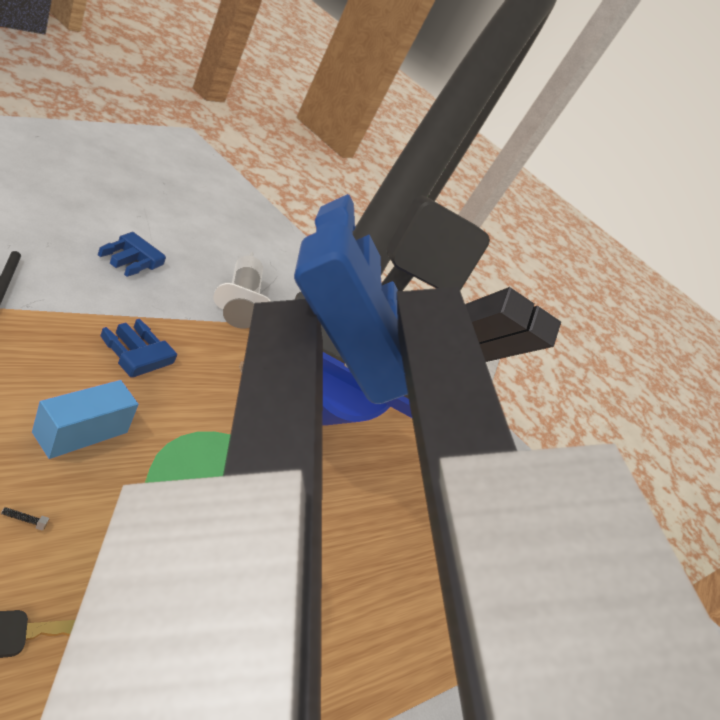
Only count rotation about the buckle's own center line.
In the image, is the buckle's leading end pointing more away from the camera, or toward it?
away
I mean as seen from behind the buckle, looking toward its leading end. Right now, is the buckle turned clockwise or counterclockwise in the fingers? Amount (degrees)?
22° counterclockwise
